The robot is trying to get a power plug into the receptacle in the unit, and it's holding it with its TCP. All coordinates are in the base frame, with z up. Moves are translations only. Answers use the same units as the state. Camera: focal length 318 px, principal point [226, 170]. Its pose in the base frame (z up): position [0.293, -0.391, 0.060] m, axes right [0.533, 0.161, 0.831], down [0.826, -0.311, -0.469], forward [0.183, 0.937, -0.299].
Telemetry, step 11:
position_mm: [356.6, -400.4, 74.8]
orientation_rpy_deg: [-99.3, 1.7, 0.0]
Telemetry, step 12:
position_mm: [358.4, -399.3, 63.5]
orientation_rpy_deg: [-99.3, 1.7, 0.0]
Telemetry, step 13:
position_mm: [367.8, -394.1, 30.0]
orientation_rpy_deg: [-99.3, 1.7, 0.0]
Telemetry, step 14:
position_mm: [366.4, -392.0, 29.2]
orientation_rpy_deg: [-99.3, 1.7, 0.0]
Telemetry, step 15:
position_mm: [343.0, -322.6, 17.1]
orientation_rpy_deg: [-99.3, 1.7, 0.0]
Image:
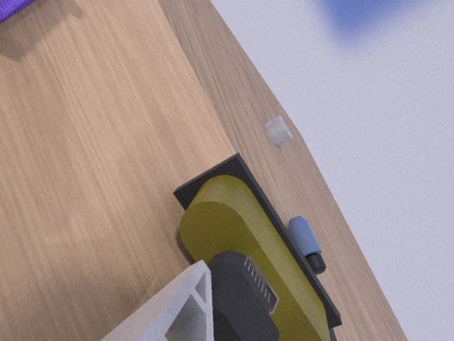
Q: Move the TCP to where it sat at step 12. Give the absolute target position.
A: [358.4, -399.3, 63.5]

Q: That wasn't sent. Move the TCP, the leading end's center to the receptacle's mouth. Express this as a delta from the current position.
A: [4.3, 3.0, -0.9]
